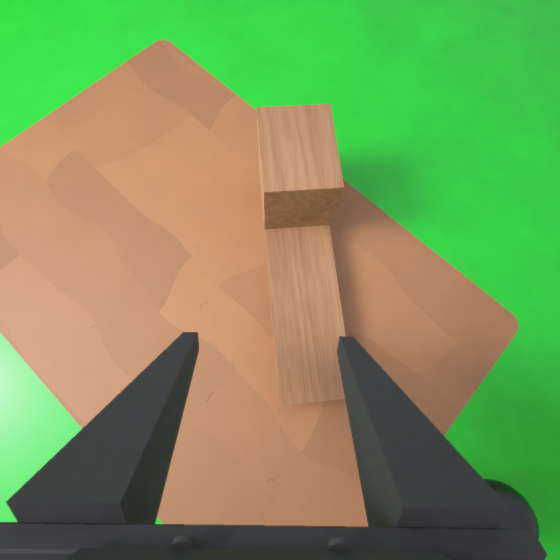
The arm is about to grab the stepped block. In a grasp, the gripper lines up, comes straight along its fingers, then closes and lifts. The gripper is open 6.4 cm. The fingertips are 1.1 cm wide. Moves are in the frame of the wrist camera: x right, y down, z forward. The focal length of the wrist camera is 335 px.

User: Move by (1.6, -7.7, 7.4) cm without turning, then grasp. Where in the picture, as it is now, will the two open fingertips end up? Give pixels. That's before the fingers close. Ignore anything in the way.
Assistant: (248, 205) and (342, 209)

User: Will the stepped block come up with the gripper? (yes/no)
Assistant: yes

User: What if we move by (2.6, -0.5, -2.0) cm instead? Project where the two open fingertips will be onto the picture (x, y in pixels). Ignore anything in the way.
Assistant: (252, 337) and (411, 341)

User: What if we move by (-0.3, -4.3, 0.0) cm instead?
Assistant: (191, 245) and (331, 250)

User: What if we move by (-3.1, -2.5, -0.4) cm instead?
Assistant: (125, 286) and (269, 291)
